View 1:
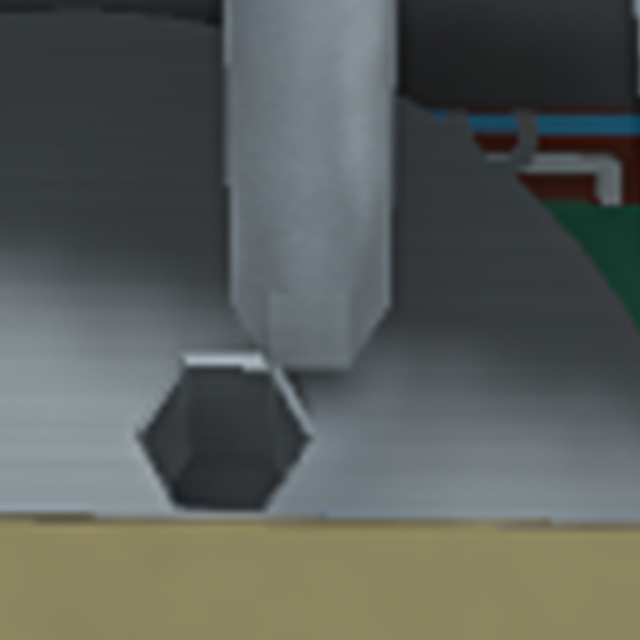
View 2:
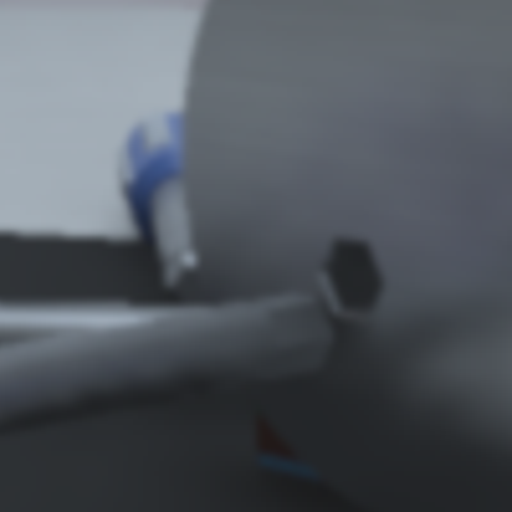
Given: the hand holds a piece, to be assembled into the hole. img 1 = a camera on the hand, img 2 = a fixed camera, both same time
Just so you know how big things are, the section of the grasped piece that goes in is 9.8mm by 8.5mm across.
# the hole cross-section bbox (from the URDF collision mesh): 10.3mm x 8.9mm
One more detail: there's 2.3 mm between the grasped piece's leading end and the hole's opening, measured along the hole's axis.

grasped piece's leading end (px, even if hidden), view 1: [310, 308]
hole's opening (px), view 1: [224, 432]
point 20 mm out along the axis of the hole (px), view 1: [219, 260]
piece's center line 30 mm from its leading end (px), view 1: [310, 35]
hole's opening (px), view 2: [351, 278]
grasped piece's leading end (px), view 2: [309, 330]
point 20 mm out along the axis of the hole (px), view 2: [231, 300]
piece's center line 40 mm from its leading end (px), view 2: [60, 379]
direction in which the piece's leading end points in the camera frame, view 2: [0.75, -0.08, 0.66]
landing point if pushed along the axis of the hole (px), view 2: [322, 328]
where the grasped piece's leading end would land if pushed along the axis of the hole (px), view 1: [310, 327]
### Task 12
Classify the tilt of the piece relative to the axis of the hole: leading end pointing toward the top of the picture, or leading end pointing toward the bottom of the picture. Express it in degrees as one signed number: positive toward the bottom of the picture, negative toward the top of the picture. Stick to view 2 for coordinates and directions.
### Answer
0
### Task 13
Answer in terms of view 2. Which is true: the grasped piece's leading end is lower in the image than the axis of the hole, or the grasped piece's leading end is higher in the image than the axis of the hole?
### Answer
lower
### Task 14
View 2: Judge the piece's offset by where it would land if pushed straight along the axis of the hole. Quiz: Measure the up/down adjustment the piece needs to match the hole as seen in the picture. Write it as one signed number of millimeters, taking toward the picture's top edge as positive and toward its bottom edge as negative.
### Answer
+5 mm
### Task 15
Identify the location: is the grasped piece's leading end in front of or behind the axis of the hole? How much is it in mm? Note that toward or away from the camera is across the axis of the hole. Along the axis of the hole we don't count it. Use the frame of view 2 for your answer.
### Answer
behind, 7 mm
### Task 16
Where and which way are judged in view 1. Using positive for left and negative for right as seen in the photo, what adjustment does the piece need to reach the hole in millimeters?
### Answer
+5 mm
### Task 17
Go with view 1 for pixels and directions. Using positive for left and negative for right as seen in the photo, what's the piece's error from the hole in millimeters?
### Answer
-5 mm
